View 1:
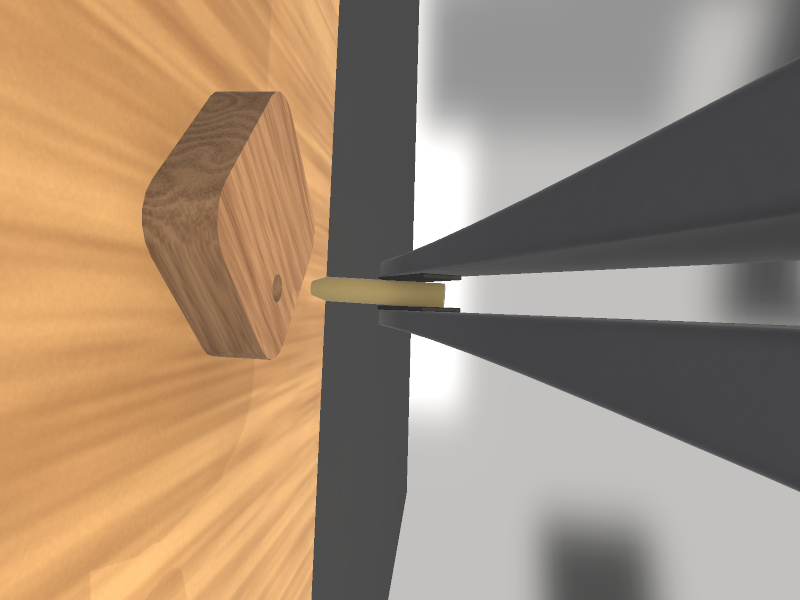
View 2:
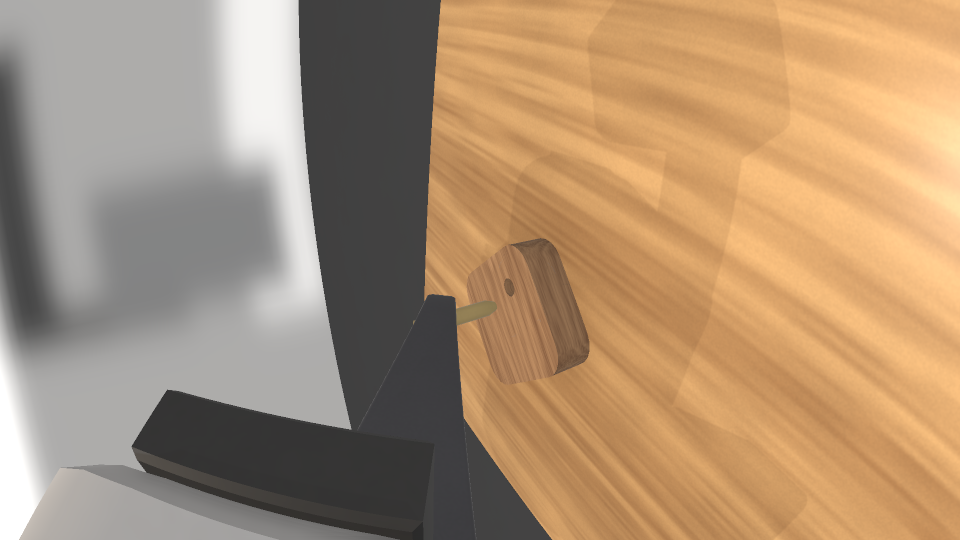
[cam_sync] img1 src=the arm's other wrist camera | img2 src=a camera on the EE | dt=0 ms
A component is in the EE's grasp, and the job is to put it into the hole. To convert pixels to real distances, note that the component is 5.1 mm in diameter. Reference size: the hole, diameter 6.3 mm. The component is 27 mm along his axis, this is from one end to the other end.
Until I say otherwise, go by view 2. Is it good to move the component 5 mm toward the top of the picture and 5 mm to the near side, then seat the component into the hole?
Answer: No. That move goes the wrong way. Swing the component's back end 3 deg to the far side, pivoting on its tip. Move the component 5 mm toward the top of the picture and 5 mm to the far side. Then guide it straight in.
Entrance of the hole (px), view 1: [277, 288]
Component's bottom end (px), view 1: [312, 287]
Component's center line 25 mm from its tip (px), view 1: [431, 295]
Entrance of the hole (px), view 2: [509, 287]
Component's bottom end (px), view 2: [494, 305]
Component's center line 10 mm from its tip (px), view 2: [467, 313]
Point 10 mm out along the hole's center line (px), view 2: [483, 294]
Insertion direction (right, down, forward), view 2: [0.86, -0.19, 0.47]
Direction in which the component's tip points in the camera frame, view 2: [0.84, -0.20, 0.51]
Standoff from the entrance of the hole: 10 mm
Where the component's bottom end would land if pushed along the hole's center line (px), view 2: [519, 298]
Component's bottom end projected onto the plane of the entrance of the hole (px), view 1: [266, 285]
